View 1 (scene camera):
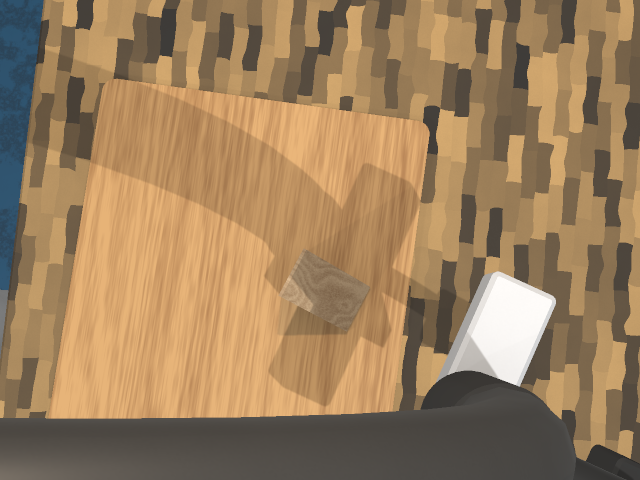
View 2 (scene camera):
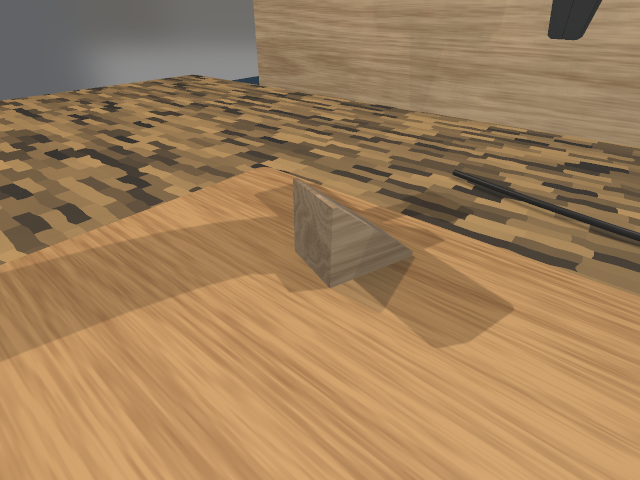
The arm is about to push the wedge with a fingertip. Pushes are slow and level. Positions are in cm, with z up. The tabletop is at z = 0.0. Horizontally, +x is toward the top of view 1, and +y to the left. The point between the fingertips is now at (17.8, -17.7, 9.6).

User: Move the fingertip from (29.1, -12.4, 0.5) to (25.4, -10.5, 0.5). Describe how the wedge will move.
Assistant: It slides, and turns counterclockwise by about 30° (seen from above).
